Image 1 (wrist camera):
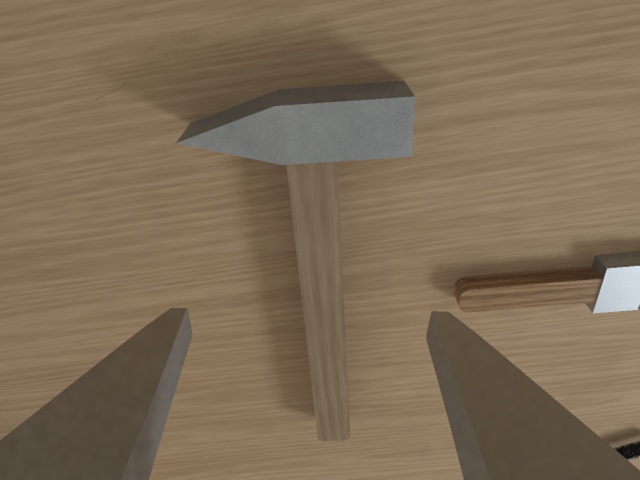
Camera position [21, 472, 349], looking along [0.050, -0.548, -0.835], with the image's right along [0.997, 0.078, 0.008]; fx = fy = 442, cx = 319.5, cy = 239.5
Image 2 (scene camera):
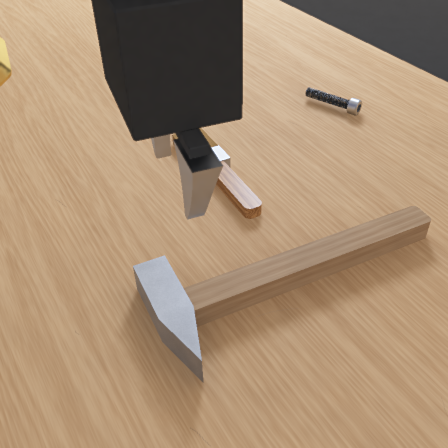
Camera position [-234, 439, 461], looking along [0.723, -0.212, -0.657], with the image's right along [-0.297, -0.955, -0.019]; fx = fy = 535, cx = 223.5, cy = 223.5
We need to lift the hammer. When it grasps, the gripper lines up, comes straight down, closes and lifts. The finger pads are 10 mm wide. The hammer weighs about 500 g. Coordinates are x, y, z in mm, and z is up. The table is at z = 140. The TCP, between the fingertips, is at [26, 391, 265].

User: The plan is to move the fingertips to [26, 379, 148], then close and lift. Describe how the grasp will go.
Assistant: It's held firmly, and lifts cleanly.

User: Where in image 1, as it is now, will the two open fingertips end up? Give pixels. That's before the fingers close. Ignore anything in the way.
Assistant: [247, 174] and [372, 176]

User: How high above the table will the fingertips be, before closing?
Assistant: 8 mm

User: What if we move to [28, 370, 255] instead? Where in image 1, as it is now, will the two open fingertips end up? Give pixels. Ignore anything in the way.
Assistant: [210, 349] and [412, 351]

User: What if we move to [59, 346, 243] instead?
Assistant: [308, 375] and [478, 377]

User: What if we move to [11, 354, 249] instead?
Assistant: [165, 366] and [350, 368]

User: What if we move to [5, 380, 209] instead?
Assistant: [172, 235] and [336, 237]
